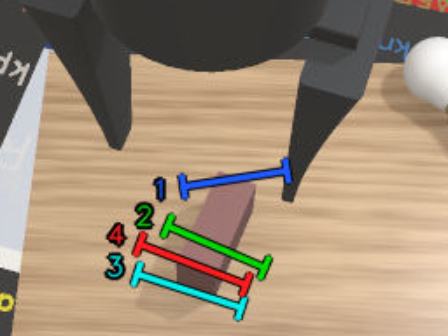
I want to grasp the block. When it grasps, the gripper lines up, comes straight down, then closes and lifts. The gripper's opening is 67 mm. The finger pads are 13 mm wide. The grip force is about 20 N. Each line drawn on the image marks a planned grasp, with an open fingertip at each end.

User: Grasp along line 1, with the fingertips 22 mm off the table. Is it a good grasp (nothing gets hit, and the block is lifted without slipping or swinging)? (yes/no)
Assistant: no
